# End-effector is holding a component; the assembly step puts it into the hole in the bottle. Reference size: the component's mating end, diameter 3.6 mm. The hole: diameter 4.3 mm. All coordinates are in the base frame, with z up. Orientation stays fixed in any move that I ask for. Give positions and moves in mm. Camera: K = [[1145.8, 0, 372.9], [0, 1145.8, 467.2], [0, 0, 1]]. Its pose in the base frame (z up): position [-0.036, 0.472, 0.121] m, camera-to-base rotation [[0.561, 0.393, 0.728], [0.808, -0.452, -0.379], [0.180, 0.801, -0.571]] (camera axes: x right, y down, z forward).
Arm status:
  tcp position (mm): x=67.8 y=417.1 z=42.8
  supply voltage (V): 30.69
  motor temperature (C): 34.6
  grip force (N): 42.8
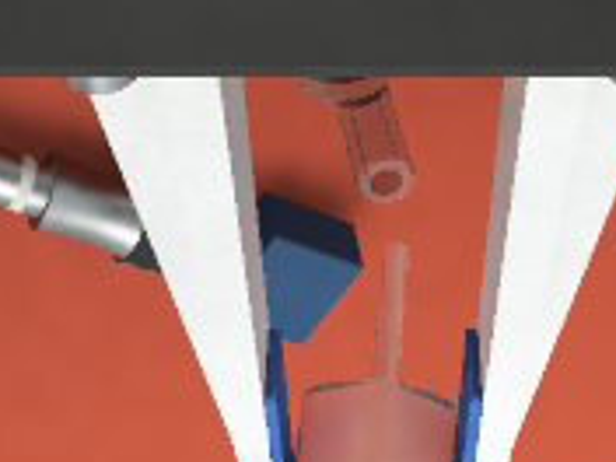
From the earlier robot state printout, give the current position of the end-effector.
x=67.8 y=417.1 z=42.8
